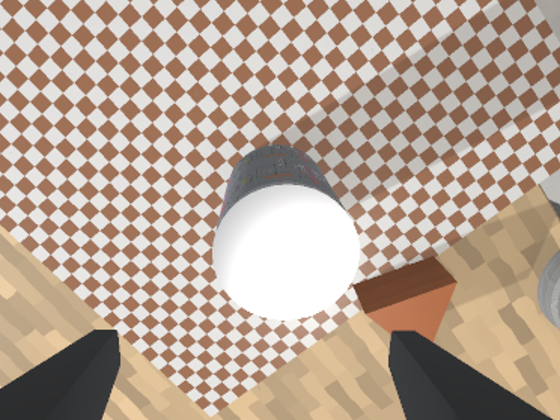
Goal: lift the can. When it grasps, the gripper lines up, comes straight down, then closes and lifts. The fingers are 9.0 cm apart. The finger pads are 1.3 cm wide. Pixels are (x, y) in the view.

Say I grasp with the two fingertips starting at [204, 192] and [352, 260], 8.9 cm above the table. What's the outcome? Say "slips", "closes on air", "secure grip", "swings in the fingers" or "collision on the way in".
secure grip
